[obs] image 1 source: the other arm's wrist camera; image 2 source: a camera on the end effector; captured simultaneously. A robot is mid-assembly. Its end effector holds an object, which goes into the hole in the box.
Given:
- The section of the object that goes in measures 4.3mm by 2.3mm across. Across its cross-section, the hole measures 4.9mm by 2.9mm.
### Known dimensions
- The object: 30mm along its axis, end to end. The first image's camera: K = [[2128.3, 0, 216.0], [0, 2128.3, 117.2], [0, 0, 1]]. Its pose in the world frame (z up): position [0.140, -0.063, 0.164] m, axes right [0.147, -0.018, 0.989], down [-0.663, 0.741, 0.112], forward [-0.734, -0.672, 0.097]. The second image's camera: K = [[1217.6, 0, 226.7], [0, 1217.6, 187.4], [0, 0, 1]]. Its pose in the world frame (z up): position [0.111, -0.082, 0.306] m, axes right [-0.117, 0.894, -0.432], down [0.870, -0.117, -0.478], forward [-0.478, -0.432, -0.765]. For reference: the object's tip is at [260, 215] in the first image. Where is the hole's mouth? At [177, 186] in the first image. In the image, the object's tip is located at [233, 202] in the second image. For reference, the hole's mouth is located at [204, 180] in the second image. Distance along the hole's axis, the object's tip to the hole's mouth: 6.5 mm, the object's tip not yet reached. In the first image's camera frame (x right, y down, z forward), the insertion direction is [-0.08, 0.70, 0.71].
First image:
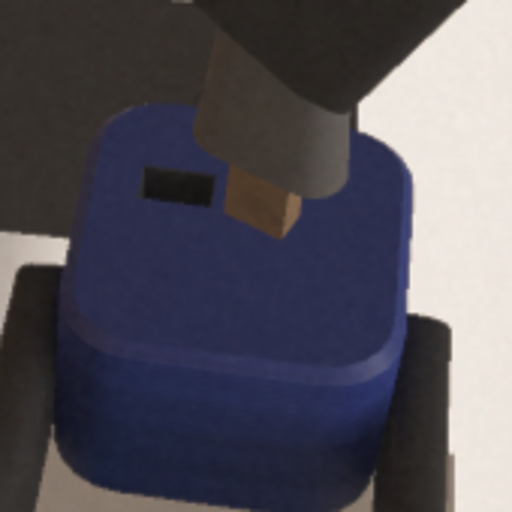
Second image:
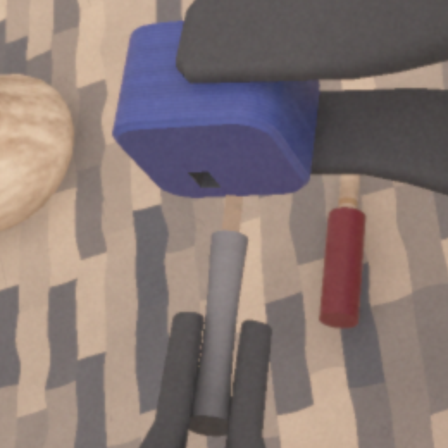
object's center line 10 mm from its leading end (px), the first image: [276, 110]
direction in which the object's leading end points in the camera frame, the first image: [-0.08, 0.68, 0.73]
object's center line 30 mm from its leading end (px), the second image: [209, 423]
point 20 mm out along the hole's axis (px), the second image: [184, 313]
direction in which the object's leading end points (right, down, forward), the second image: [0.10, -0.90, 0.42]
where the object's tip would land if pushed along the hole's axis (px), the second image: [239, 158]
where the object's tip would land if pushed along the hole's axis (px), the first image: [251, 280]

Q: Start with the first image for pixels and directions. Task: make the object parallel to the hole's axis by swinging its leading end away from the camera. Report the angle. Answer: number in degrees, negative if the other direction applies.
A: -1

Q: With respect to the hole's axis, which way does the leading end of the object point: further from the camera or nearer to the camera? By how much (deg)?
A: further, 1 deg

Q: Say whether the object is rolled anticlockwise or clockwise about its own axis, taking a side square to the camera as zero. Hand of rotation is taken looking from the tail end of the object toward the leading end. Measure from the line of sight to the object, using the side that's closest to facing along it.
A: clockwise

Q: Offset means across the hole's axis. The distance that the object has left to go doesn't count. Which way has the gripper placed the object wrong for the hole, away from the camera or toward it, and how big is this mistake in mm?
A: Toward the camera, 7.7 mm.

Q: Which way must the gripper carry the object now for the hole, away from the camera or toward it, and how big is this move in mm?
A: Away from the camera, 7.7 mm.

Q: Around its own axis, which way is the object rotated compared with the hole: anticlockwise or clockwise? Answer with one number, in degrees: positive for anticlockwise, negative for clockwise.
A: -23

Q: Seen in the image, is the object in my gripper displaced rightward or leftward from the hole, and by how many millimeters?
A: Rightward, 5.8 mm
